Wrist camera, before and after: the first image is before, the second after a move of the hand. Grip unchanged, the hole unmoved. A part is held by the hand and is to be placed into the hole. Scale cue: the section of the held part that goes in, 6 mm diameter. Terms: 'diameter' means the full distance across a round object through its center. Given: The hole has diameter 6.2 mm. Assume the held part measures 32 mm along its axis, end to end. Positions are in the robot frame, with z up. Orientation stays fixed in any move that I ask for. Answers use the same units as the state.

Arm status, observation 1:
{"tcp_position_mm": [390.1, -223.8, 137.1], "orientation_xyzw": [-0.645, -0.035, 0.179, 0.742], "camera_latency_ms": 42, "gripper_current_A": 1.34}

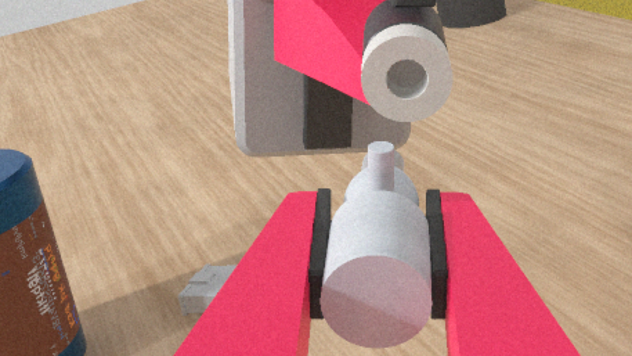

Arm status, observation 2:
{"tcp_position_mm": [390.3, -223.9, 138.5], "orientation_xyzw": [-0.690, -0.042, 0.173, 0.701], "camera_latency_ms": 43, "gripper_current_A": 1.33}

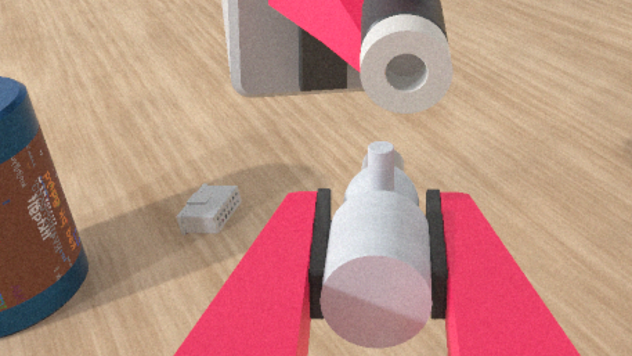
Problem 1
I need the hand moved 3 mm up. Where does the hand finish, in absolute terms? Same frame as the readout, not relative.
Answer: [390.3, -223.9, 141.5]

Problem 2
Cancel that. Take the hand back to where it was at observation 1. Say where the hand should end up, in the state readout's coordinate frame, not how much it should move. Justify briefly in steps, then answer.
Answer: Now at [390.3, -223.9, 138.5]
Move by [-0.2, 0.1, -1.4]
x: 390.3 - 0.2 = 390.1
y: -223.9 + 0.1 = -223.8
z: 138.5 - 1.4 = 137.1
Answer: [390.1, -223.8, 137.1]
